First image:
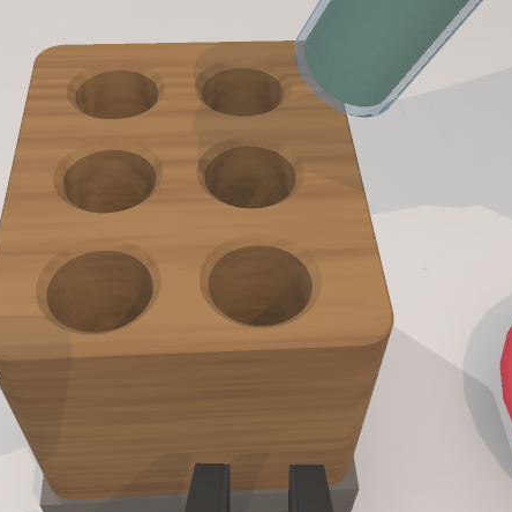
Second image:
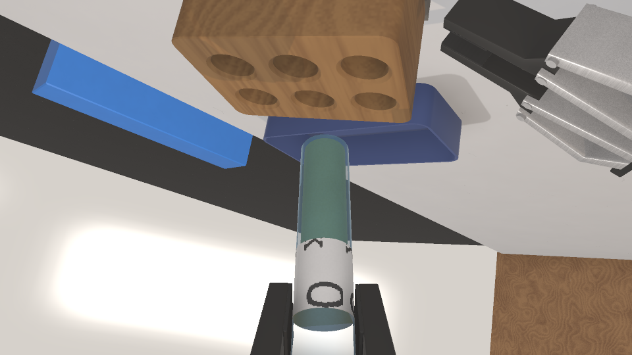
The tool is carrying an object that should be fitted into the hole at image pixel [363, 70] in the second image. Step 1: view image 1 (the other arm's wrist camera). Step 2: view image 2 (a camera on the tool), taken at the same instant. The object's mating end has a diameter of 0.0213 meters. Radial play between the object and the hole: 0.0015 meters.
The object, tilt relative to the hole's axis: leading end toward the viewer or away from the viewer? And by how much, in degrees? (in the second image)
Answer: away, 23.6°

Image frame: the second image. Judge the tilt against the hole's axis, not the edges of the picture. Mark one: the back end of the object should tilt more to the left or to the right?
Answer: left

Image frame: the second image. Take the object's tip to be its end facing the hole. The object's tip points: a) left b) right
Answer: a

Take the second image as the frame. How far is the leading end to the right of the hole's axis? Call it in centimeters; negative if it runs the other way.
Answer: -1.19

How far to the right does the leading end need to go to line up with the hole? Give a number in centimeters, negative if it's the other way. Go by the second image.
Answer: 1.19

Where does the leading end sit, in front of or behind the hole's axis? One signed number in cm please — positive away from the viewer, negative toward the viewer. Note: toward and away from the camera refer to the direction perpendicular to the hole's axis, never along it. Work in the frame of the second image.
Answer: -1.17
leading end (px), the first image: (344,71)
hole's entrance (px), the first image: (260,278)
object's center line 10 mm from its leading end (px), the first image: (372,33)
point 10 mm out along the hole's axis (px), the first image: (262,248)
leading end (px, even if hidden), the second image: (324,149)
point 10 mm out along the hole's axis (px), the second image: (360,88)
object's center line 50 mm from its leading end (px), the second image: (324,245)
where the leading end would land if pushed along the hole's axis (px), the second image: (341,54)
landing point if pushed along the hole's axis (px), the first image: (318,249)

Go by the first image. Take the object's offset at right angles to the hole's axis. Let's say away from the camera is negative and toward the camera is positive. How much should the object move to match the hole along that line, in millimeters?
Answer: +10.5 mm
